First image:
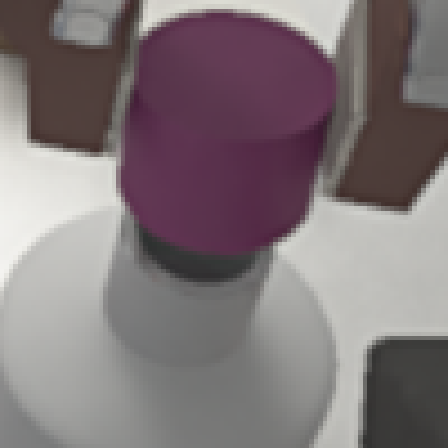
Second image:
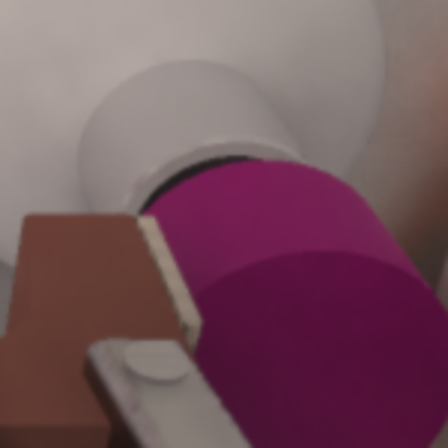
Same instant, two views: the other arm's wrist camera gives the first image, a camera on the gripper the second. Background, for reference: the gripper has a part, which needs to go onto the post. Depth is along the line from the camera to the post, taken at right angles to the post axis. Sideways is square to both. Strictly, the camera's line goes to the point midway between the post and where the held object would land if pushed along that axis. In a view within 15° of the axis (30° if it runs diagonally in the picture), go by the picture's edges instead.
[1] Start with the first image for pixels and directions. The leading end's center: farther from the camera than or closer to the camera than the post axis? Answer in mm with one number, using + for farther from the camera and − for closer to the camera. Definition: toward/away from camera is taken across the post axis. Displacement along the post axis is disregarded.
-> 0
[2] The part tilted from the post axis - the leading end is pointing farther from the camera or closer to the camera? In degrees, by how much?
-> 6° closer
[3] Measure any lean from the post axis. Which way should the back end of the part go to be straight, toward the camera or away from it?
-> Toward the camera, by 6°.
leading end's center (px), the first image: (213, 186)
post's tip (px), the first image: (199, 232)
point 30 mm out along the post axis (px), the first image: (246, 81)
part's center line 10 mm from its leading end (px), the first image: (223, 129)
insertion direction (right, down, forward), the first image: [-0.06, 0.63, 0.78]
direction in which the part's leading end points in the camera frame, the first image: [0.00, 0.72, 0.69]
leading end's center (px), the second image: (247, 283)
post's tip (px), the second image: (218, 231)
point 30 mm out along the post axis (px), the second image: (316, 420)
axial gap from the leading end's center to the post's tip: 10 mm
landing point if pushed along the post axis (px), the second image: (219, 230)
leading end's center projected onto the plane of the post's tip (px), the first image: (199, 231)
